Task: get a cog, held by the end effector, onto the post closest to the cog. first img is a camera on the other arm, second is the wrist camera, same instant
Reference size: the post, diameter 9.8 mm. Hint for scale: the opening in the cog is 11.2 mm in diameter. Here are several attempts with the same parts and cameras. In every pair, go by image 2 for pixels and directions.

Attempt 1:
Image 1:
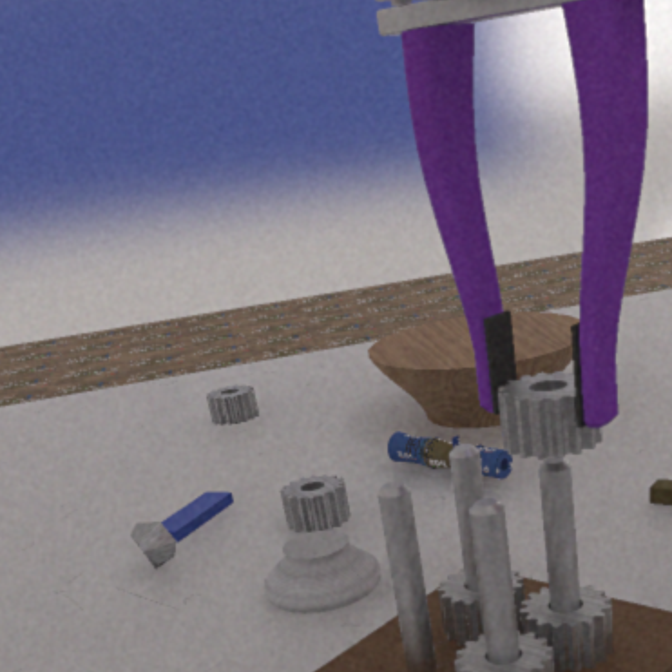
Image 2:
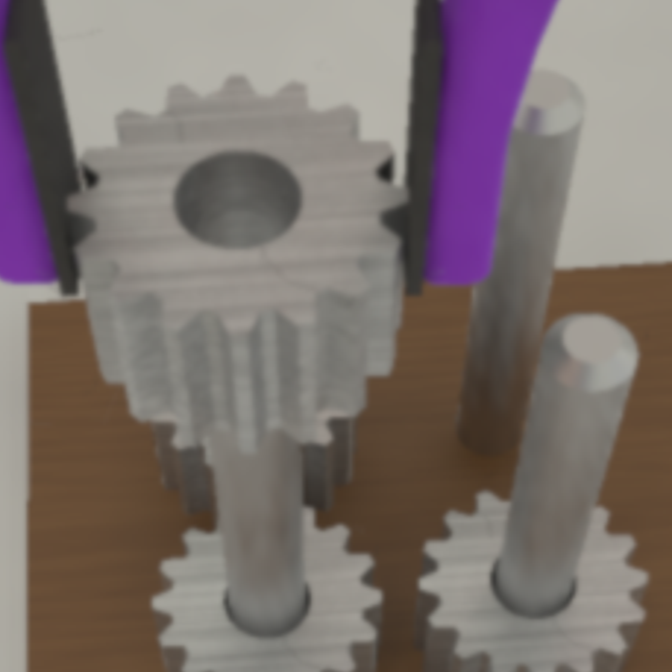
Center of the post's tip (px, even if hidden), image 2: (249, 362)
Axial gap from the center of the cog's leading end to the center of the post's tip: 5.7 mm

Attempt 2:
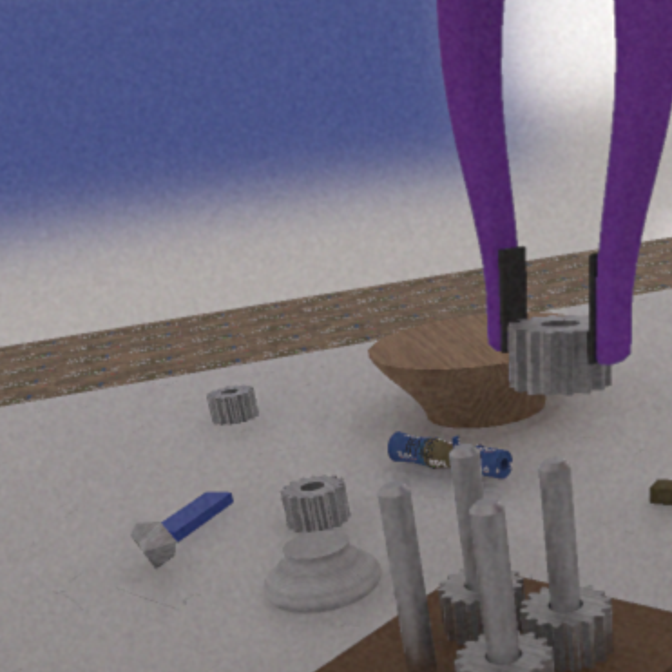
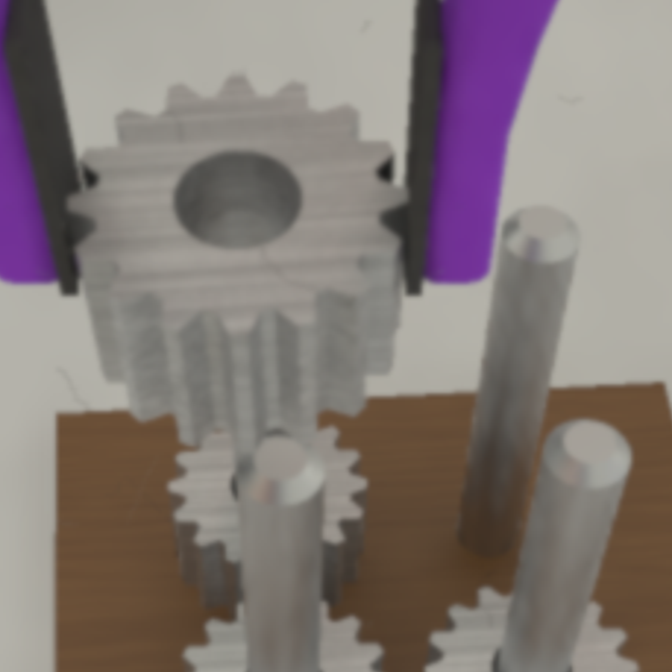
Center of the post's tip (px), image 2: (280, 459)
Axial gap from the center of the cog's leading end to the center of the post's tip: 22.8 mm

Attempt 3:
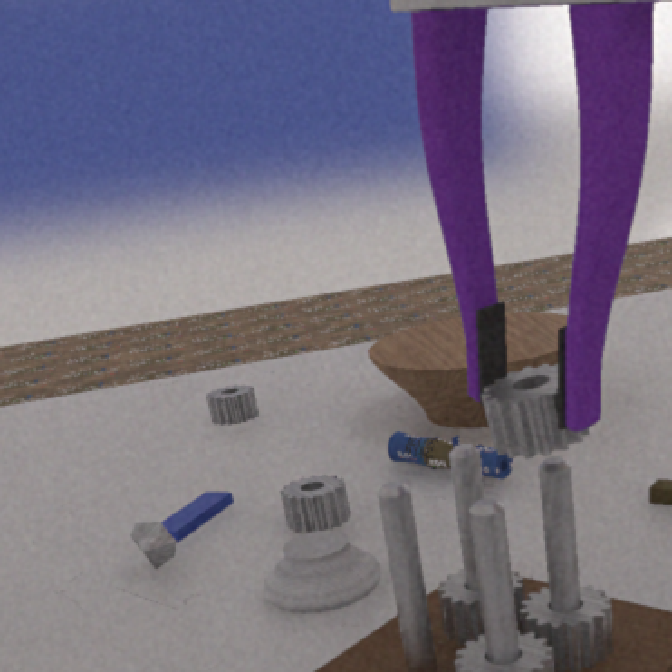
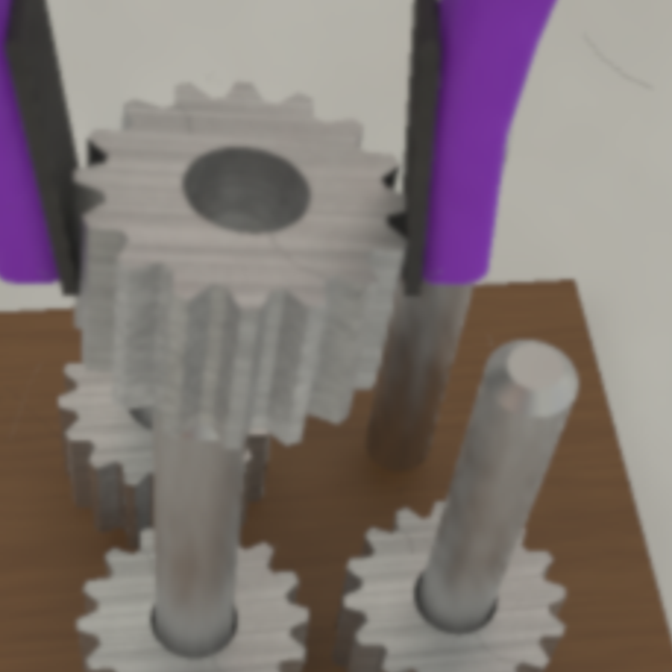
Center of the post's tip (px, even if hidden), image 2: (201, 388)
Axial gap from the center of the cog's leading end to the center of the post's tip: 7.3 mm

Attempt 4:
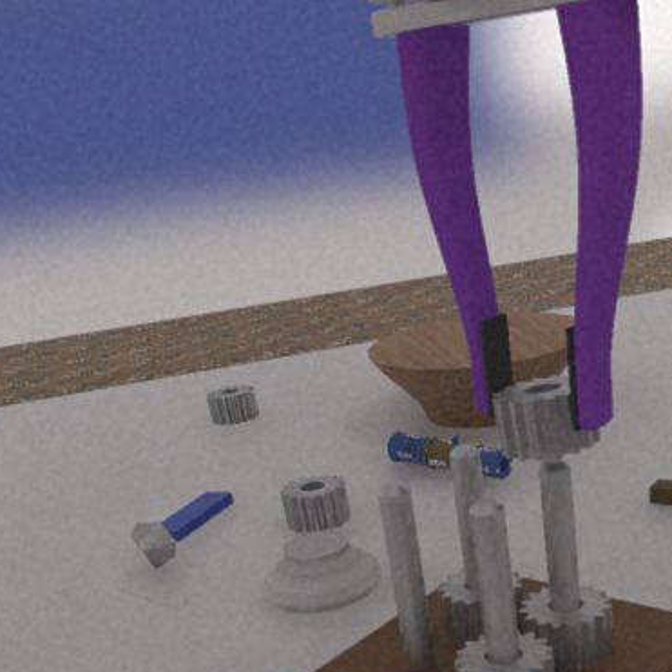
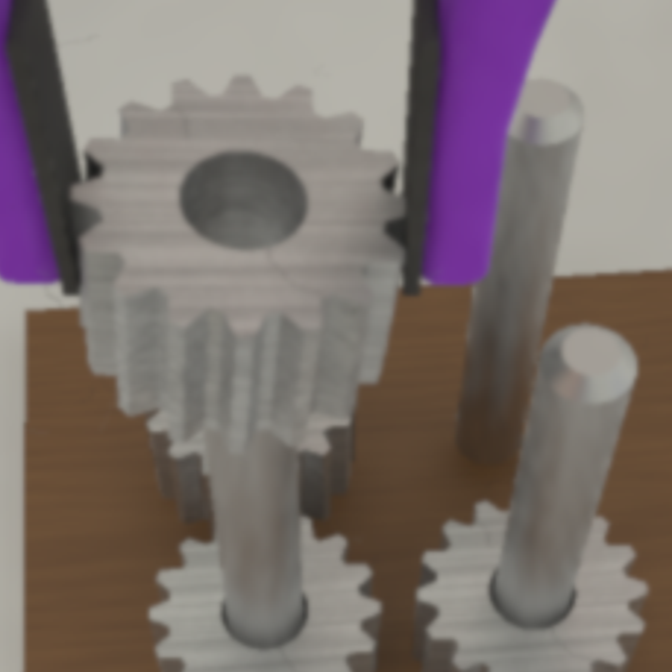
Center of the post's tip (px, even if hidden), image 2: (246, 374)
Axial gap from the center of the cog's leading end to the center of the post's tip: 5.4 mm

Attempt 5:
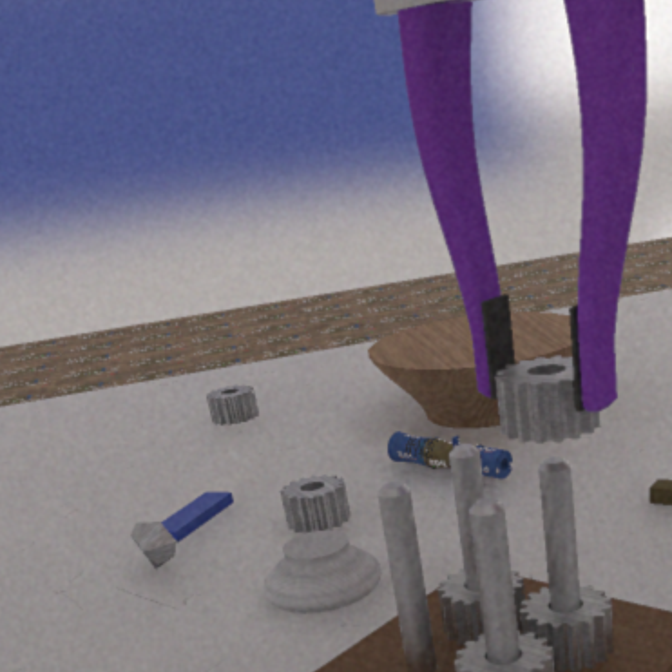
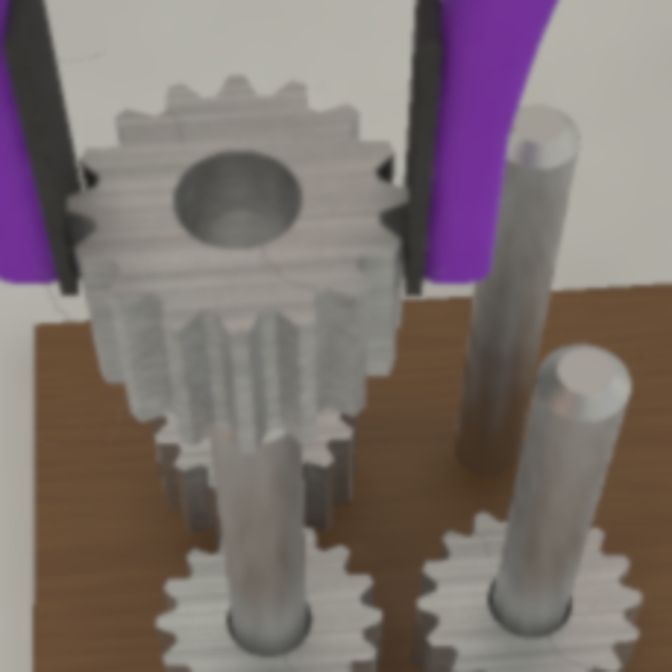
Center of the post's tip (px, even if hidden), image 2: (252, 393)
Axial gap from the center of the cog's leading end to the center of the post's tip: 10.4 mm

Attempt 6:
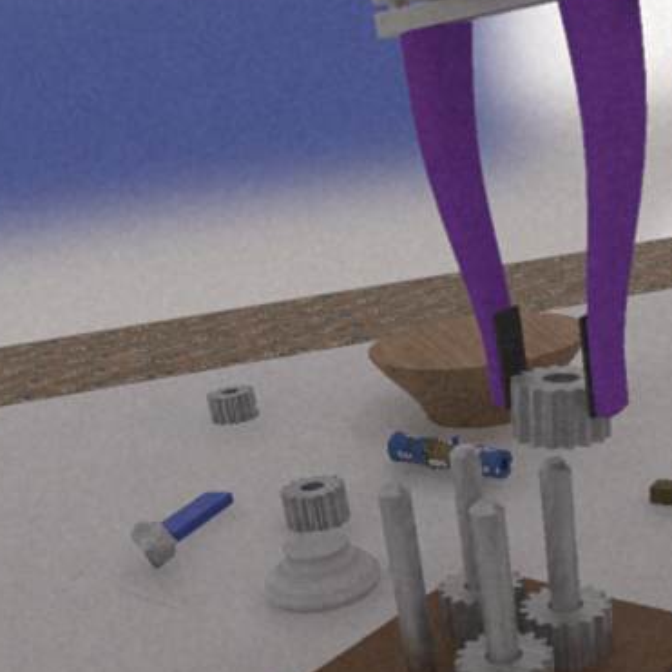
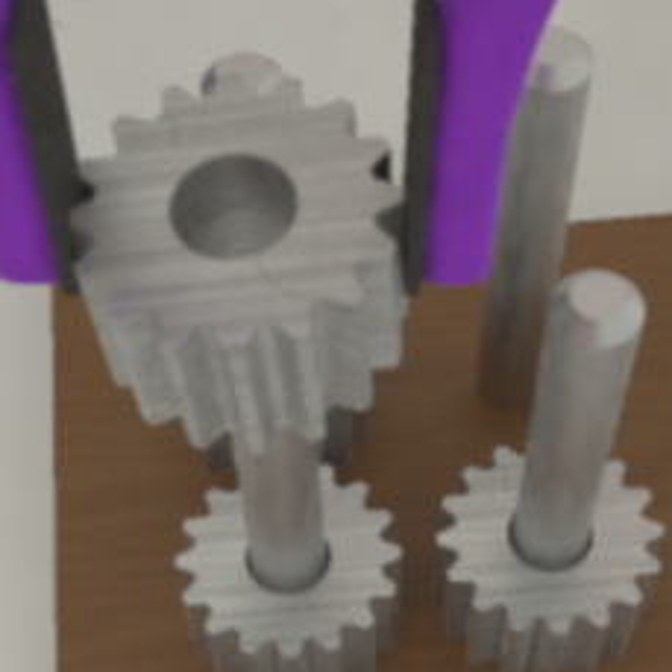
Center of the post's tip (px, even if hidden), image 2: (262, 325)
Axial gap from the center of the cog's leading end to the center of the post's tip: 6.6 mm
